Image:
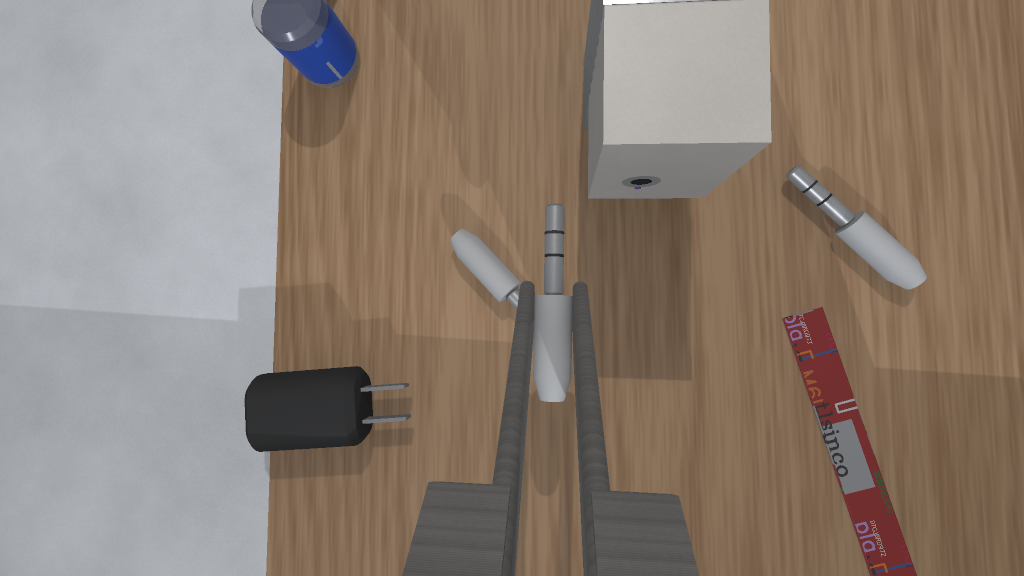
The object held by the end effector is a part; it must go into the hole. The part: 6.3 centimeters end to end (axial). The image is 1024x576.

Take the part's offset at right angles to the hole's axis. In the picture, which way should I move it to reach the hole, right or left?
right
